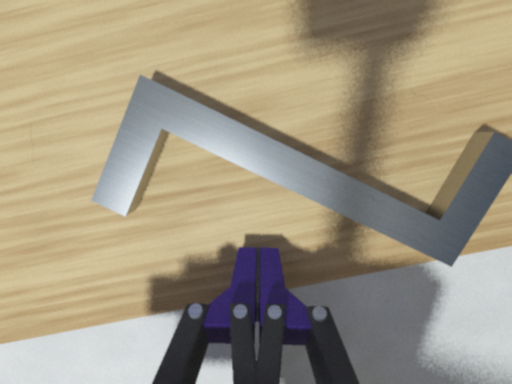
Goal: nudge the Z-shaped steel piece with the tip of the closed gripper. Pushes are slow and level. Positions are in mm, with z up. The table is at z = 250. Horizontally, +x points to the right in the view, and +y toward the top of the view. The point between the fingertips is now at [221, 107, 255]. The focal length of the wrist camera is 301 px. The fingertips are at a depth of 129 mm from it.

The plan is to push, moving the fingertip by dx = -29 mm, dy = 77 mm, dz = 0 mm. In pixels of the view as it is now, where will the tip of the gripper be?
[184, 69]

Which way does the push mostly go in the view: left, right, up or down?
up

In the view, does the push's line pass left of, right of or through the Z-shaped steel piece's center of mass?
Left of it

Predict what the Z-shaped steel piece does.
It slides, and turns clockwise by about 20° (seen from above).
